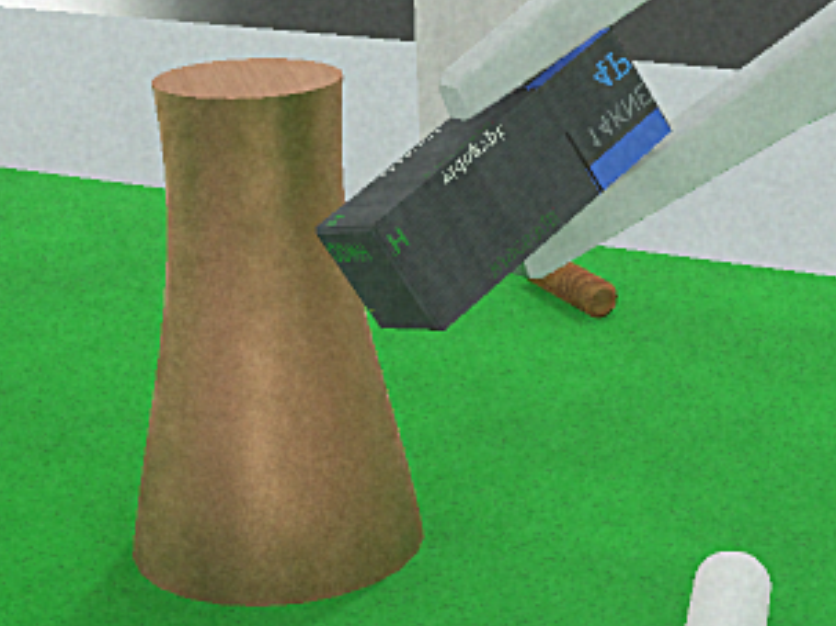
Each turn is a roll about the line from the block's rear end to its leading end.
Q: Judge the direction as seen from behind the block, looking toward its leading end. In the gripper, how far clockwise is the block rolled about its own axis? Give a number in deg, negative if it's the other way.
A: +13

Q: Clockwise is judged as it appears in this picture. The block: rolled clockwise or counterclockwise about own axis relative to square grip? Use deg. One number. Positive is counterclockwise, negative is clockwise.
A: +13

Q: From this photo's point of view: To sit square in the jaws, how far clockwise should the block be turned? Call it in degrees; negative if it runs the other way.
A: +13

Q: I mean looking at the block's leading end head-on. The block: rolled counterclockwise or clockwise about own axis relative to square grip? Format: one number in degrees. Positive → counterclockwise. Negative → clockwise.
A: +13
